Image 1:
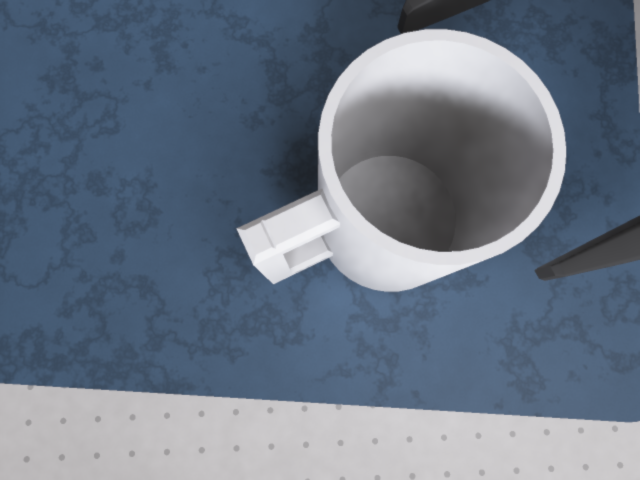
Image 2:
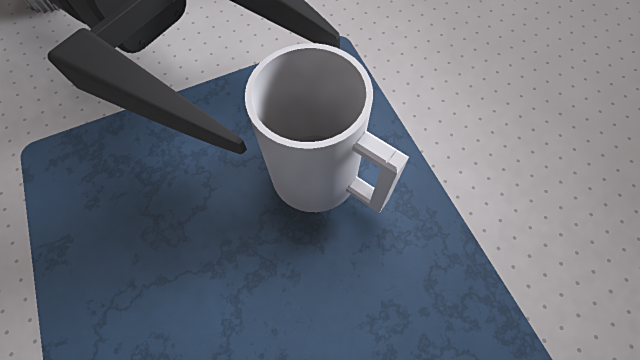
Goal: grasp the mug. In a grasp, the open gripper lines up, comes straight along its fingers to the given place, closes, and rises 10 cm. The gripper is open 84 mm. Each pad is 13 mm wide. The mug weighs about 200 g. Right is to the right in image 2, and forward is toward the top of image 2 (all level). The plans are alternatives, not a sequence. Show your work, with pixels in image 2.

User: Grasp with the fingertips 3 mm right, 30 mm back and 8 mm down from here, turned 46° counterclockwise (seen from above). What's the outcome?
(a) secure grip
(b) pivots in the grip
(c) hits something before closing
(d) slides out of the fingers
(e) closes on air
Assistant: Open fingertips: (290, 85) and (311, 217)
Their height above the table: 81 mm
Way in: a finger hits the mug at (261, 84).
Answer: c

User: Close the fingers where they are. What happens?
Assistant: Open fingertips: (245, 144) and (337, 46)
Their height above the table: 90 mm
Way in: clear.
The fingers overlap it by 22 mm from their tips.
Width at the pads: 62 mm
Once gripped, the pads press on it about 20° from head-on.
Weight: about 200 g
Center of mass: (320, 148)
The pads can hold that.
Answer: It's held firmly, and lifts cleanly.

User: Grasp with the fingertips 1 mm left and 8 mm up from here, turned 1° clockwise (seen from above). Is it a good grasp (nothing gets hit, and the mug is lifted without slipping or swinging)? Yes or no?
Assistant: Open fingertips: (239, 136) and (337, 37)
Their height above the table: 98 mm
Way in: clear.
The fingers overlap it by 22 mm from their tips.
Width at the pads: 61 mm
Once gripped, the pads press on it about 20° from head-on.
Weight: about 200 g
Center of mass: (320, 148)
The pads can hold that.
Answer: Yes
